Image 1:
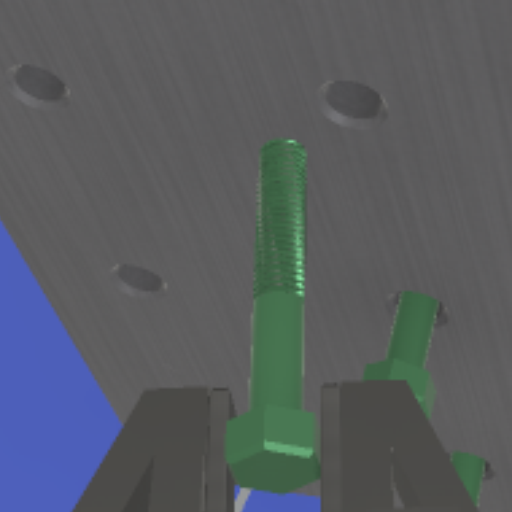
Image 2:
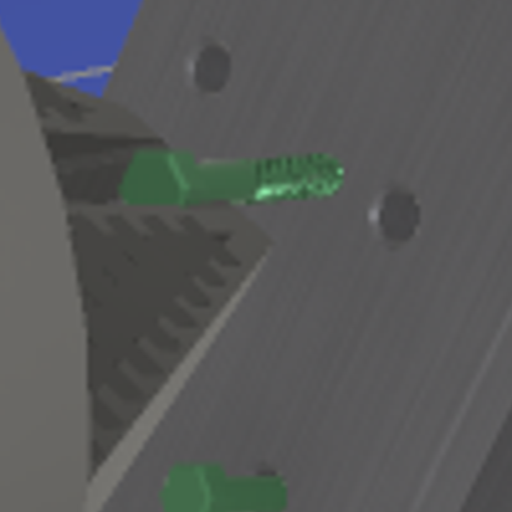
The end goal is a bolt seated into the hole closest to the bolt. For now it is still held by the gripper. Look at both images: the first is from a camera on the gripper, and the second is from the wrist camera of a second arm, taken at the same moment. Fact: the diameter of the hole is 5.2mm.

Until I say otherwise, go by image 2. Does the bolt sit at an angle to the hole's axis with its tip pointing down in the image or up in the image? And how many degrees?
up, 6°
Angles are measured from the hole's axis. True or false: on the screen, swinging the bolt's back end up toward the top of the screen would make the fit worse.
False
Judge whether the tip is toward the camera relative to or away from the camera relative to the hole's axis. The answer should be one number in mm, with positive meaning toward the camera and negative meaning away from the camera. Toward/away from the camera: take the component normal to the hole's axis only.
-3.1
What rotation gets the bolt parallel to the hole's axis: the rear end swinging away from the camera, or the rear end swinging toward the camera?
away
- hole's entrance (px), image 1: (351, 105)
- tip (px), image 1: (282, 152)
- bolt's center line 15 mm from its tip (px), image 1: (278, 310)
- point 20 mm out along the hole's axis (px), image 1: (290, 308)
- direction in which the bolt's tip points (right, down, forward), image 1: [0.00, -0.66, 0.75]
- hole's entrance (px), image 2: (394, 215)
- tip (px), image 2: (326, 175)
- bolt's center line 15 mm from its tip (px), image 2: (236, 182)
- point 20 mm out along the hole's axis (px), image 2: (241, 198)
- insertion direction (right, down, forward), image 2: [0.63, 0.09, 0.77]
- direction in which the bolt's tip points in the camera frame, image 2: [0.45, -0.03, 0.89]
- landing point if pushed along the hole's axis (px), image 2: (374, 181)
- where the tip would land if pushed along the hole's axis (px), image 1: (303, 91)
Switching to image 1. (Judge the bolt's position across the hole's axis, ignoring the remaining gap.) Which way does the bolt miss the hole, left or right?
left
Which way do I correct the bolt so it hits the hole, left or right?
right
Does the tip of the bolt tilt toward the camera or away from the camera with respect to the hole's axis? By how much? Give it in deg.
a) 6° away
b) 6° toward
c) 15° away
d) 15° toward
a
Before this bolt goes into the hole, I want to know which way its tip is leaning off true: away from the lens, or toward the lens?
Away from the lens
